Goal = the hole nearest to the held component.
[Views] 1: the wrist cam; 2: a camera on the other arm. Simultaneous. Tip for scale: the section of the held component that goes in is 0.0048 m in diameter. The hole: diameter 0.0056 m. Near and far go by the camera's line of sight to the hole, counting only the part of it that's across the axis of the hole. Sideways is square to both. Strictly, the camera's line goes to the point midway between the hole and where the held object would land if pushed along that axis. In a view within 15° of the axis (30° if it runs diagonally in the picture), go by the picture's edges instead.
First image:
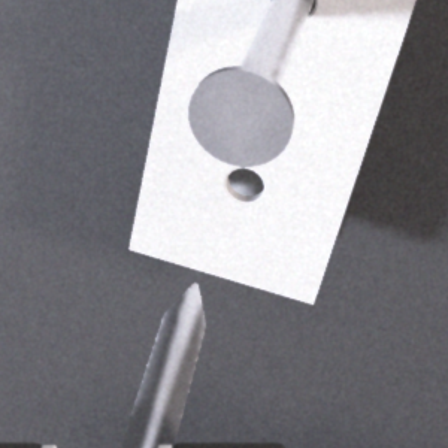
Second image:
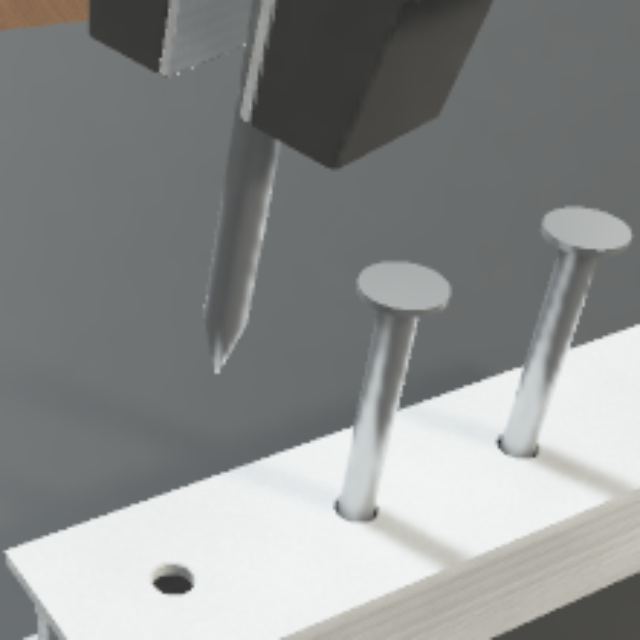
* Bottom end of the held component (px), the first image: (195, 285)
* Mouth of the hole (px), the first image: (244, 186)
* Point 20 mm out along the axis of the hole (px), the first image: (214, 264)
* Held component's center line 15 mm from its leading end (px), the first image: (170, 368)
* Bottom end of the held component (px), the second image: (216, 371)
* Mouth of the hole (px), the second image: (173, 578)
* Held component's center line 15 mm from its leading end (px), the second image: (235, 257)
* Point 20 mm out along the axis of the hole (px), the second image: (184, 456)
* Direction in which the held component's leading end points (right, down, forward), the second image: [-0.05, 0.72, 0.70]
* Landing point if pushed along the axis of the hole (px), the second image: (195, 564)
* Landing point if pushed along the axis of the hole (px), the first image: (245, 162)
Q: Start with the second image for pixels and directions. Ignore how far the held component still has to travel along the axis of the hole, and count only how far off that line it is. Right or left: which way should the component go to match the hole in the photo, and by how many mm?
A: Left, 2.7 mm
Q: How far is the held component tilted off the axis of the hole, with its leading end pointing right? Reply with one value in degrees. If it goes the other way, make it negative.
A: -3
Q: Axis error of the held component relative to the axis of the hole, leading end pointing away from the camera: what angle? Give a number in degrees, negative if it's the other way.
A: 2
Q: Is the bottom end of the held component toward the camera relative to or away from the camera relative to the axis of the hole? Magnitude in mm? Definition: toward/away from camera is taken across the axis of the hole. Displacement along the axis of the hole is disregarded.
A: Away, 2.9 mm
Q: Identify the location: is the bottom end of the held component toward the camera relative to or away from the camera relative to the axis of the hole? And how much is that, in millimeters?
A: Away, 2.9 mm
